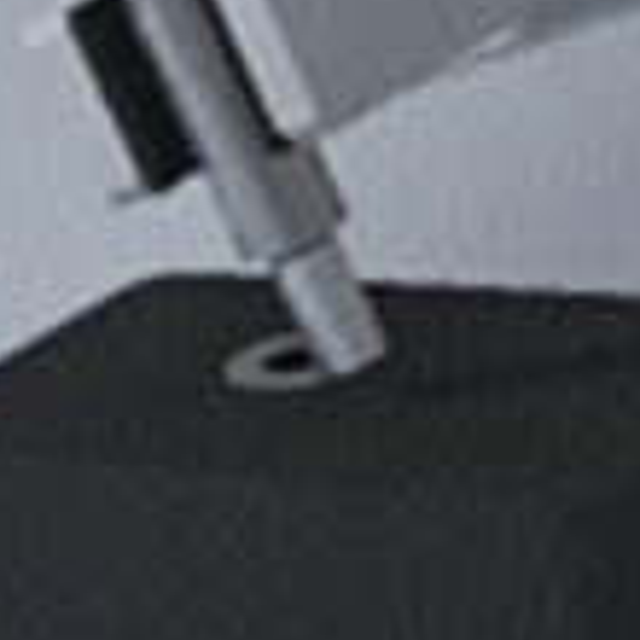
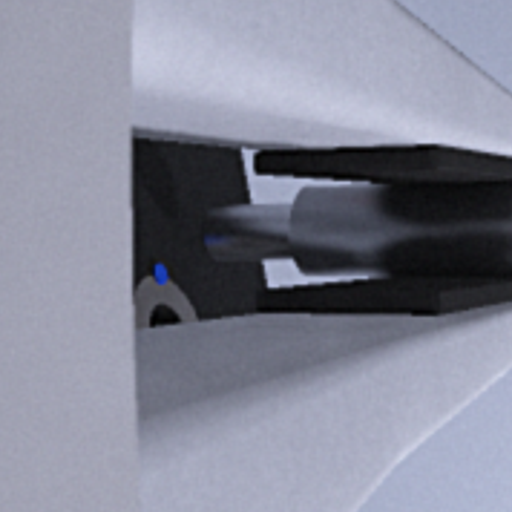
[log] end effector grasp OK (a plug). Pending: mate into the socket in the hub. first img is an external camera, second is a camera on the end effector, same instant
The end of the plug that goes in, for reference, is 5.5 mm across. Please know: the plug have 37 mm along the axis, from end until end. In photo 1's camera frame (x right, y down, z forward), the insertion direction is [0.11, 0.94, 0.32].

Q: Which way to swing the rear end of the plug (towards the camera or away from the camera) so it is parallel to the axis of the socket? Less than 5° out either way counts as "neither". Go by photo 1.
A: Towards
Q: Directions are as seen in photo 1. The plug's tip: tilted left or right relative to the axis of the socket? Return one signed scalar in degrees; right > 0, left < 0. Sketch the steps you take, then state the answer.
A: Tip at (357, 370)
20 mm back along its center line: (246, 130)
If it were straight, that would be at (315, 116)
The difference has a component of 70.6 px left
At about 13.78 px/mm, that's 70.6 / 13.78 = 5.1 mm
Its rear end leans asin(5.1 / 20) = 15° that way, so its tip points right
=> 15
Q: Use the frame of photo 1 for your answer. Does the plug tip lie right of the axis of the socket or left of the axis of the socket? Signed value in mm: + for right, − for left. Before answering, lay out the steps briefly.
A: Tip at (357, 370), socket at (299, 359)
Gap along the axis ≈ 2.6 mm
Pushed straight in, it lands at (363, 401)
Its miss has a component of 55.9 px right
Scale that way ≈ 13.08 px/mm
Offset = 55.9 / 13.08 = 4.3 mm
=> 4.3
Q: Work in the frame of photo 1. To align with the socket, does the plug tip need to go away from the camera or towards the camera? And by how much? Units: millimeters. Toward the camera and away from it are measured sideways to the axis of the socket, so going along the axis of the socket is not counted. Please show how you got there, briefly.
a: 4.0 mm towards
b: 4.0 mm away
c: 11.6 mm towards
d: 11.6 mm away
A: Photo 1: tip at (357, 370), socket at (299, 359)
Photo 2: tip at (210, 232), socket at (168, 335)
Let g be the gap along the axis, d the offset away from photo 1's camera, and s the offset to the right in photo 1
s ≈ 4.3 mm
In photo 1 it looks -1.5 mm out along the axis: 0.94 g + 0.34 d = -1.5
In photo 2 it looks 7.1 mm out along the axis: 0.84 g - 0.5 d - 0.21 s = 7.1
Solving: g = 2.6 mm, d = -11.6 mm
=> d
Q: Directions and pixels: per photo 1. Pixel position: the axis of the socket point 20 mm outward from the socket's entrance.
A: (257, 118)
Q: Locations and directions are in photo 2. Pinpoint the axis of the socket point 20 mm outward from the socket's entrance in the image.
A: (352, 275)
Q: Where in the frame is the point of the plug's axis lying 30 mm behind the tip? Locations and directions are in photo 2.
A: (498, 229)
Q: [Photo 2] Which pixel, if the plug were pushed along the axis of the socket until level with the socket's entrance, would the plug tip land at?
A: (189, 239)
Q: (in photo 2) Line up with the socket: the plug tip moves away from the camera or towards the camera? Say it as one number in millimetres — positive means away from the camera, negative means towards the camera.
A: -9.4
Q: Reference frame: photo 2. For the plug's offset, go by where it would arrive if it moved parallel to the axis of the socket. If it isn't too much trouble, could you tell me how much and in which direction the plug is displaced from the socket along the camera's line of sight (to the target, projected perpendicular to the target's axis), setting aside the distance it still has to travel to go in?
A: 9.4 mm away from the camera
